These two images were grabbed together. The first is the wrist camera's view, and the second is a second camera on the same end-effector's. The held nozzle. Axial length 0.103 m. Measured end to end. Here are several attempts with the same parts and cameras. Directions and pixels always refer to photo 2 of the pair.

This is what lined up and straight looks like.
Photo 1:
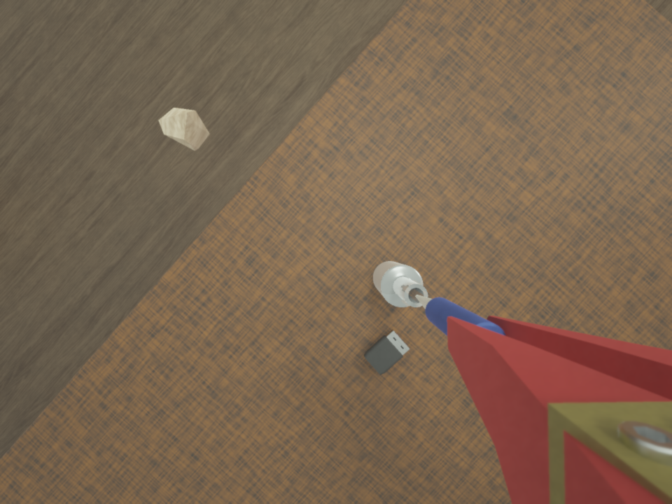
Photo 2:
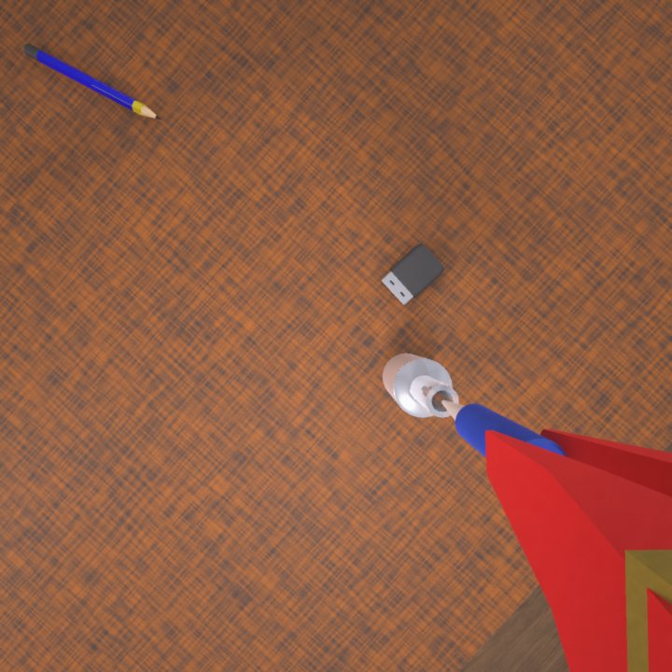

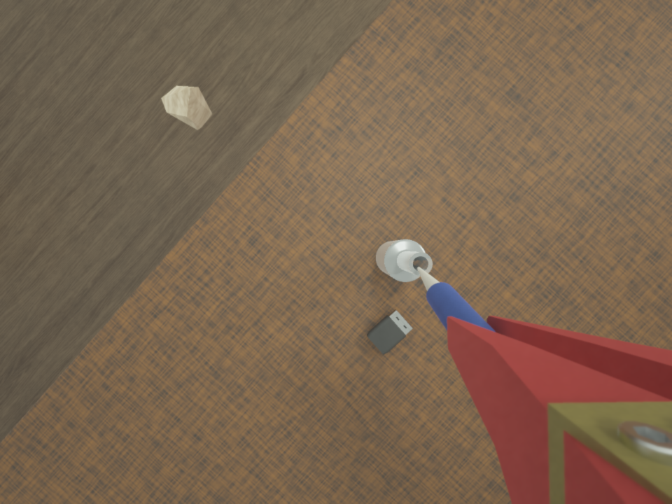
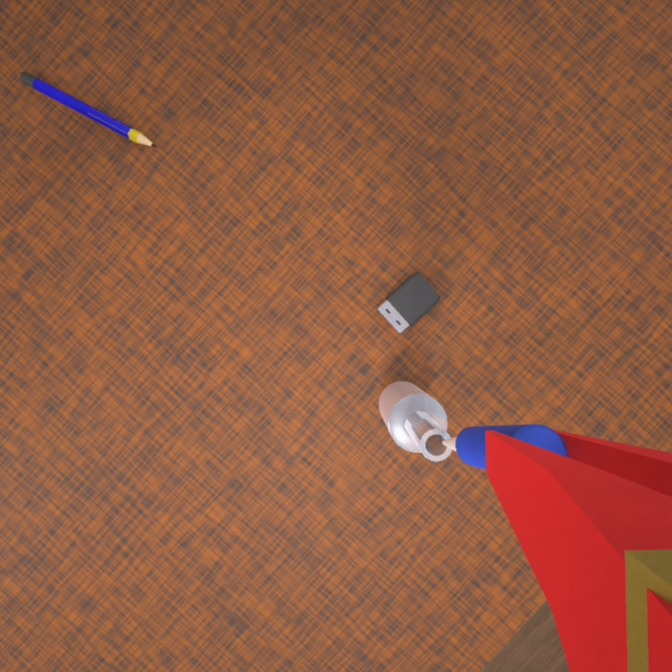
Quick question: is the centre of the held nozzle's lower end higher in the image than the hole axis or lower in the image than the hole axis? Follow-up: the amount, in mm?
3.1 mm higher
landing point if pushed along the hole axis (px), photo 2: (441, 439)
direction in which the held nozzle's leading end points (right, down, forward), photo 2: [0.01, 0.25, 0.97]

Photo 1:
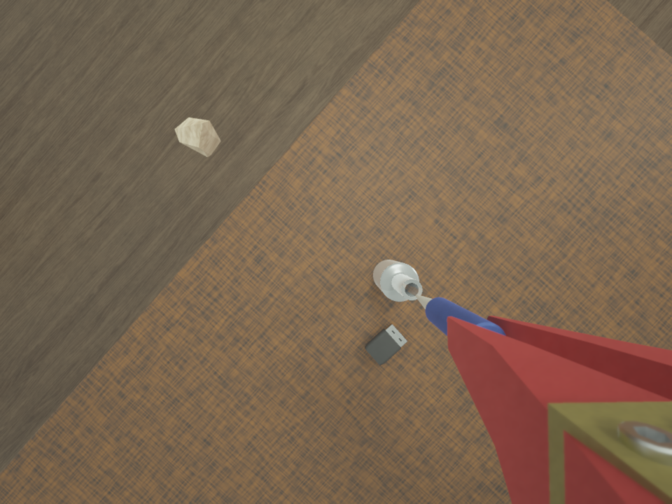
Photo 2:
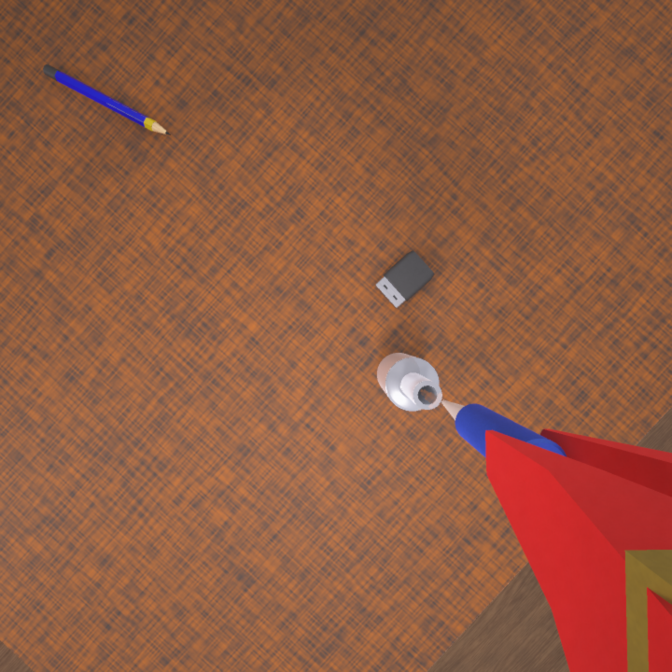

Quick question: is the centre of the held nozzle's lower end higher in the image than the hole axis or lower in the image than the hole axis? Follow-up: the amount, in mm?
0.6 mm higher
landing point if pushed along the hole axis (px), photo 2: (431, 394)
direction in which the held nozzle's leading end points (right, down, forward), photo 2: [0.02, 0.00, 1.00]

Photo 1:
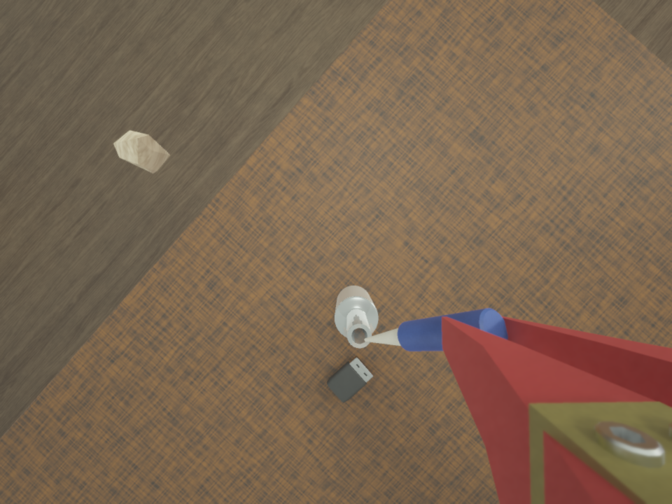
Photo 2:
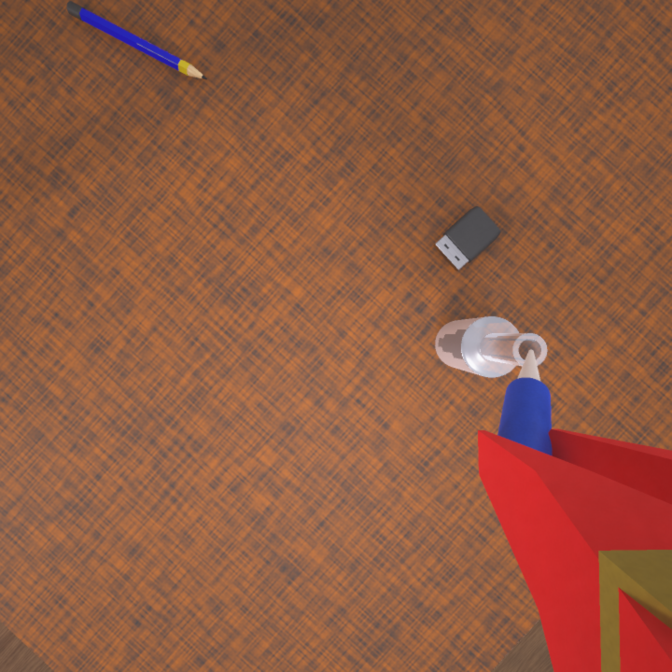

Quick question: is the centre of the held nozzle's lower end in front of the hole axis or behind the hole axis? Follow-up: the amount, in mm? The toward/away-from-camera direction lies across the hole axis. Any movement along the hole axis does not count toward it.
4.1 mm in front
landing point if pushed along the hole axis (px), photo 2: (522, 350)
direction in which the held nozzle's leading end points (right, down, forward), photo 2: [0.47, -0.34, 0.82]
